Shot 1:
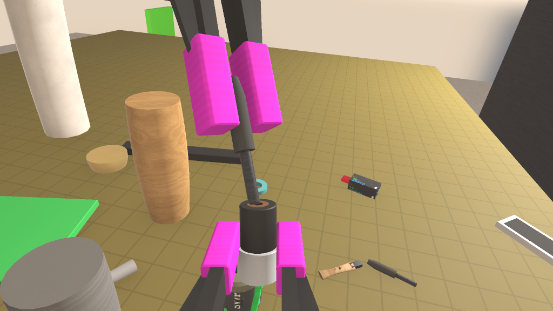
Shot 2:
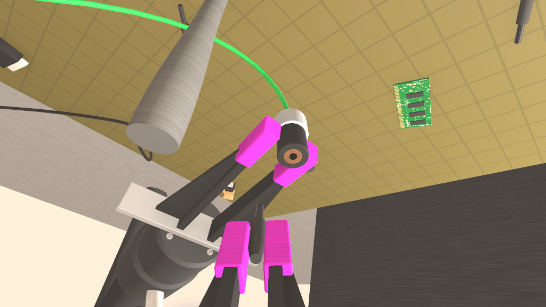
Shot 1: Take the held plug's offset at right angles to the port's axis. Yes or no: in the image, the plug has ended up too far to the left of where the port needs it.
Yes
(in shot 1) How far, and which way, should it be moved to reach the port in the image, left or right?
1.3 mm right
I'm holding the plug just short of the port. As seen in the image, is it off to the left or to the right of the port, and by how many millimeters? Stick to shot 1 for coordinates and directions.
To the left, 1.3 mm
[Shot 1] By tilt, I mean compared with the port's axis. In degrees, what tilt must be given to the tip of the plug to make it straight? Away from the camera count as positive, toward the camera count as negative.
+16°
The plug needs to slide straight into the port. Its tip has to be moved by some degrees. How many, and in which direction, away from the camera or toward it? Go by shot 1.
16 degrees, away from the camera.
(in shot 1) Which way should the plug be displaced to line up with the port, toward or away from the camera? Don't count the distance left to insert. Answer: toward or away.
away
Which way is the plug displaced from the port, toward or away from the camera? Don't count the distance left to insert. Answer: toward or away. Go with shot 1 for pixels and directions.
toward
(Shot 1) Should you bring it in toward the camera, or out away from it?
Out away from it
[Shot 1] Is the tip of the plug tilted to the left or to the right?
The tip is tilted to the right.
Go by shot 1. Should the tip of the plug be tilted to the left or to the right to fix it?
The tip should be tilted to the left.
